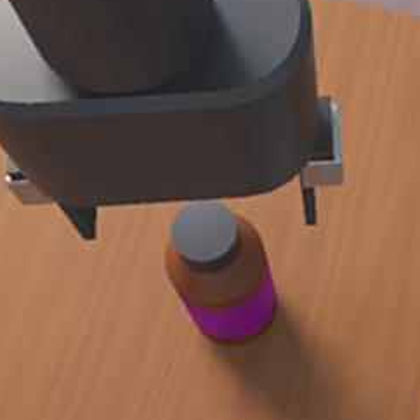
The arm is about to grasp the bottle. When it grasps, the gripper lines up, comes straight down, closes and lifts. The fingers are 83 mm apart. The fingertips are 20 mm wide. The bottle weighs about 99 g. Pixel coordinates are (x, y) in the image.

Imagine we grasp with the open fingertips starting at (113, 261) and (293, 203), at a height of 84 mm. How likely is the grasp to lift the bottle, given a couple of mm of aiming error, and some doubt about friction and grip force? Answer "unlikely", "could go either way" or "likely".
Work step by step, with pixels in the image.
Way in: clear.
The fingers overlap it by 19 mm from their tips.
Width at the pads: 29 mm
Once gripped, the pads press on it about 30° from head-on.
Weight: about 99 g
Center of mass: (222, 276), 6 mm horizontally from the middle of where it's gripped
The pads can hold that.
Answer: likely
